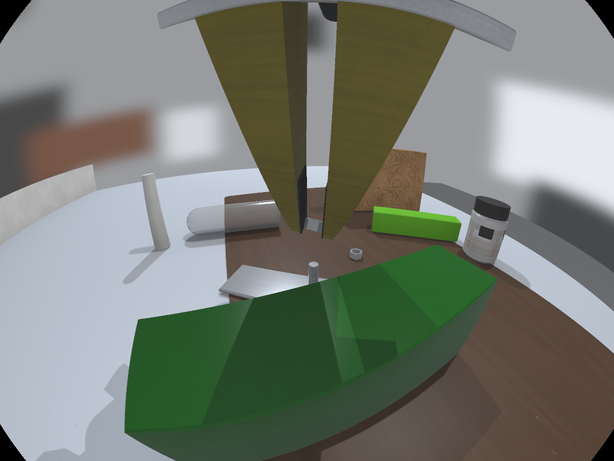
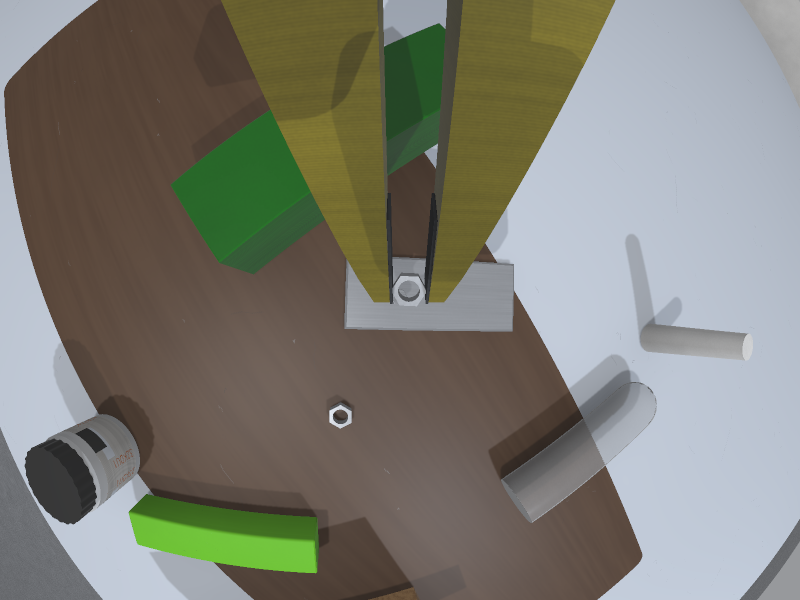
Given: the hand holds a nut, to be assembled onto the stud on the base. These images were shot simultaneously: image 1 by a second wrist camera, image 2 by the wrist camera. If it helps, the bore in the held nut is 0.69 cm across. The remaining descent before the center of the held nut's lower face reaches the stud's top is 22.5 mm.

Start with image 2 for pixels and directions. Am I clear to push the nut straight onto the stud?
Not yet. Swing the nut's tail end 9 degrees right and 17 degrees up in the image, pivoting on its leading end. Move the nut 2.4 mm down in the image. Then slide it straight on.
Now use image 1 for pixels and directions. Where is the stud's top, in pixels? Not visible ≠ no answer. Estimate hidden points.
(313,264)
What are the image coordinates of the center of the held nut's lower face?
(313,229)
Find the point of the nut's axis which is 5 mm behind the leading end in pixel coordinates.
(315,220)
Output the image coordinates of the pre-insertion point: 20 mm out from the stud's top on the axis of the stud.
(314,232)
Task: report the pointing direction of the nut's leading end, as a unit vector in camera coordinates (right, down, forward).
[-0.23, 0.96, 0.15]
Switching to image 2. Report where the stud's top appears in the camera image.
(399,296)
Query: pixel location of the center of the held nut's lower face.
(408,287)
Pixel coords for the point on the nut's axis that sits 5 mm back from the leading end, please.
(408,291)
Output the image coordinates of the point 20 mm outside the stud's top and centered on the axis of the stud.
(407,294)
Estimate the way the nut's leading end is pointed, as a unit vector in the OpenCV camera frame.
[0.03, -0.28, 0.96]
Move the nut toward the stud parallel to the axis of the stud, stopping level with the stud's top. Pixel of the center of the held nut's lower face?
(399,290)
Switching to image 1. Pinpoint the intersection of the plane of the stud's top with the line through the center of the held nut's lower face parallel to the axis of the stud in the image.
(312,266)
